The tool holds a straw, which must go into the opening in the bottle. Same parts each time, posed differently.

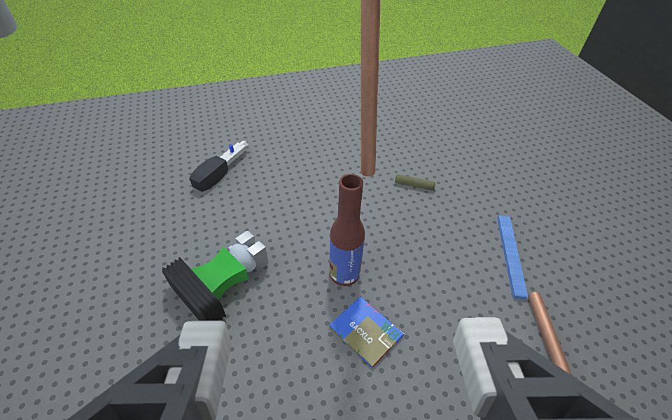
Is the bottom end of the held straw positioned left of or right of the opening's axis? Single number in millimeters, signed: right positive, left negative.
+10
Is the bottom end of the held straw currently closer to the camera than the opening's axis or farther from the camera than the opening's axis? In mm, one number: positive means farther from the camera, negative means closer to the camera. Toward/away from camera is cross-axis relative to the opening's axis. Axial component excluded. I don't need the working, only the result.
+9
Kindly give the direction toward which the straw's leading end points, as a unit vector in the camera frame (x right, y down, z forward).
[0.04, 0.72, 0.69]

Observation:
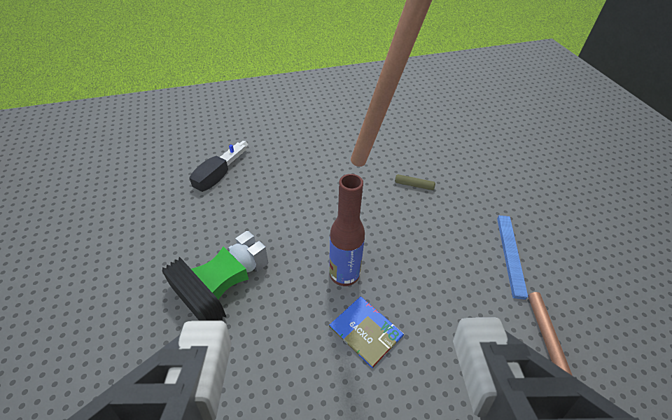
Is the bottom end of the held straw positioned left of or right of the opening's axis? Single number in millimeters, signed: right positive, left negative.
+3
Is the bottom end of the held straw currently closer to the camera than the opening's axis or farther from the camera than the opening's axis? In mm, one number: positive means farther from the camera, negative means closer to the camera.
-2
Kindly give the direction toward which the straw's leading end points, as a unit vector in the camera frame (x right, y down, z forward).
[-0.19, 0.52, 0.83]

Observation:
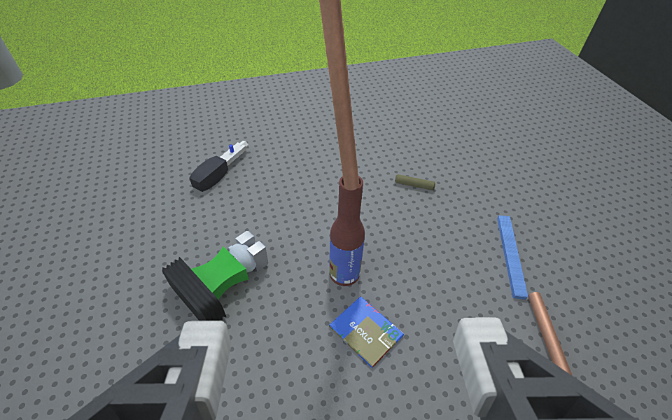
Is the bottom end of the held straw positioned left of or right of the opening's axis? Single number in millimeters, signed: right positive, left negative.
0
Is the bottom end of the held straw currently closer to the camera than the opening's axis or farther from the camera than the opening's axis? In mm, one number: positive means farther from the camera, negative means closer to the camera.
-5
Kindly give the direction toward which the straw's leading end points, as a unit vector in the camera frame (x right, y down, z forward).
[0.12, 0.72, 0.68]

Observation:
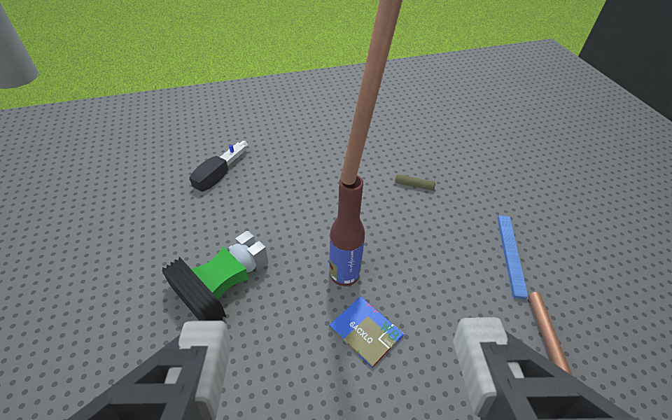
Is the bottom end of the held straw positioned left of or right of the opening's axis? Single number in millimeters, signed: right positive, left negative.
-2
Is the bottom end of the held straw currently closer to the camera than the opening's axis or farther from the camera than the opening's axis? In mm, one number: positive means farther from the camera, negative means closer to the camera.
-4
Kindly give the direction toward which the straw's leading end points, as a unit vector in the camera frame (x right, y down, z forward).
[-0.15, 0.65, 0.75]

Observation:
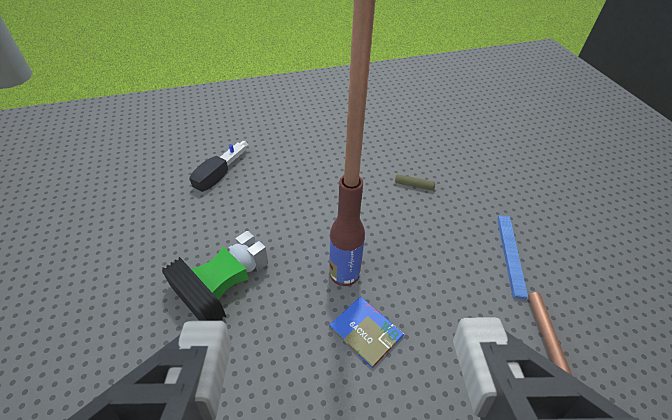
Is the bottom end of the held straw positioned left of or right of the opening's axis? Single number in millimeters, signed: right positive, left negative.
0
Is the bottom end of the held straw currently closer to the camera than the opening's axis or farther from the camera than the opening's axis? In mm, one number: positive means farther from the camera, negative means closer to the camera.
0
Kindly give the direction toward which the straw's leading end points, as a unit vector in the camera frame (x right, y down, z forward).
[-0.02, 0.67, 0.74]

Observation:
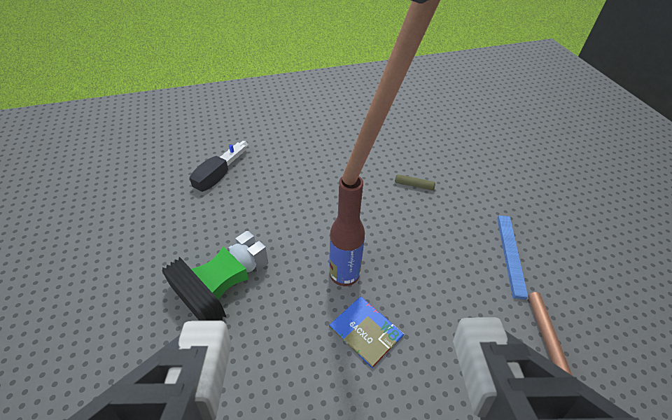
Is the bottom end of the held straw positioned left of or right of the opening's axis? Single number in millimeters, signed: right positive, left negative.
-1
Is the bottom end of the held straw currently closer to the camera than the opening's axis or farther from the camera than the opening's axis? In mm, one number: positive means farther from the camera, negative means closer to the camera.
+1
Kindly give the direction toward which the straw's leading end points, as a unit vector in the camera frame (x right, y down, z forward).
[-0.19, 0.45, 0.87]

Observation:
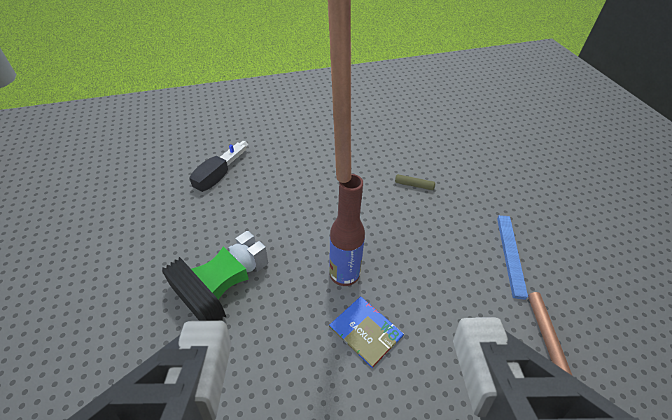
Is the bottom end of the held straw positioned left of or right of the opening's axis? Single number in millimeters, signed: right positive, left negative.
-5
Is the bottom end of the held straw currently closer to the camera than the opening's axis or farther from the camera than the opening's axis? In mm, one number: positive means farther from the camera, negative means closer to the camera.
-1
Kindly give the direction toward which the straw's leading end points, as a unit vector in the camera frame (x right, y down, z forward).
[0.03, 0.60, 0.80]

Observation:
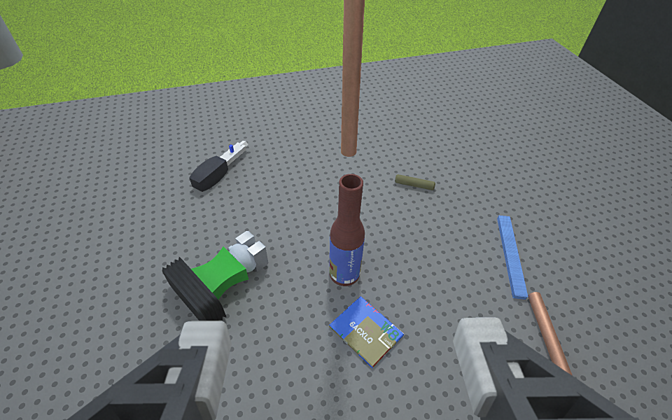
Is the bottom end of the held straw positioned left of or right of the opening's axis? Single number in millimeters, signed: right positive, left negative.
-3
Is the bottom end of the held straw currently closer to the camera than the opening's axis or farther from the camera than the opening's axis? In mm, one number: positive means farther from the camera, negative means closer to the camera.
+3
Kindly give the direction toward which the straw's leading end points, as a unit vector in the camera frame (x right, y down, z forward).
[-0.01, 0.69, 0.72]
